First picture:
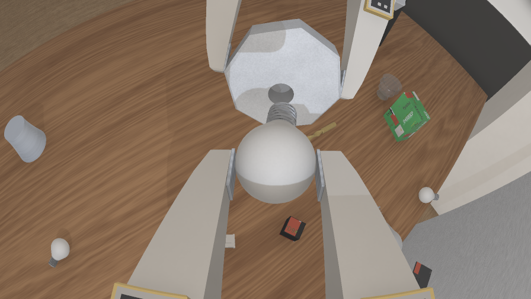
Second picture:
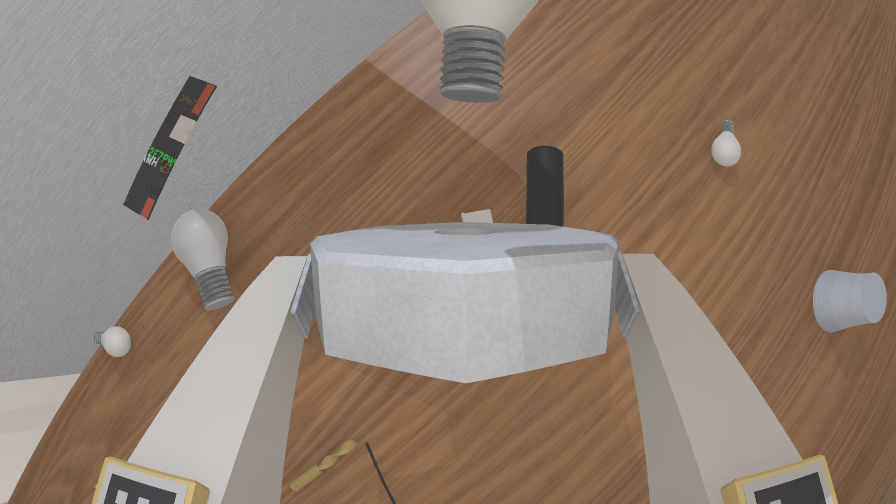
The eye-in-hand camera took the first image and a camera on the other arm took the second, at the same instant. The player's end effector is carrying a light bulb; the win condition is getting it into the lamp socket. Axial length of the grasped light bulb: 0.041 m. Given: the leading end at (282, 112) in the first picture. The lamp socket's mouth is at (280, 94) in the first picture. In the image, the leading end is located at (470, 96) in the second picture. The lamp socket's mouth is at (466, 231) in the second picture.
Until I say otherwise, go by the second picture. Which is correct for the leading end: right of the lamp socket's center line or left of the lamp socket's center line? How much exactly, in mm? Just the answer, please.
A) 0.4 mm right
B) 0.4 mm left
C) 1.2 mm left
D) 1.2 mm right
D
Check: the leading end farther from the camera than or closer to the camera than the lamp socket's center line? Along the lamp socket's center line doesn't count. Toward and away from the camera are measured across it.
Closer
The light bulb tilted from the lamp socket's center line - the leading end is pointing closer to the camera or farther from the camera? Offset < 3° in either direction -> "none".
none
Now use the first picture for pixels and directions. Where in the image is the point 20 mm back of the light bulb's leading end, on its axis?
(277, 146)
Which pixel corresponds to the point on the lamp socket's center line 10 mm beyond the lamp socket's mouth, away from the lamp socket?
(280, 105)
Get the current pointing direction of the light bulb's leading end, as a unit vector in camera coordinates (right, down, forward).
[0.13, -0.71, 0.69]
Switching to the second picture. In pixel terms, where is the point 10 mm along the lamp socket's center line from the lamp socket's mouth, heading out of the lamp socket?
(465, 182)
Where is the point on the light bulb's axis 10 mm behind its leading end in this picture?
(474, 46)
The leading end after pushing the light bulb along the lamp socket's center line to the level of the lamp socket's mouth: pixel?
(472, 235)
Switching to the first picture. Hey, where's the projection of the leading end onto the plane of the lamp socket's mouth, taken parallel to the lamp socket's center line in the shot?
(282, 81)
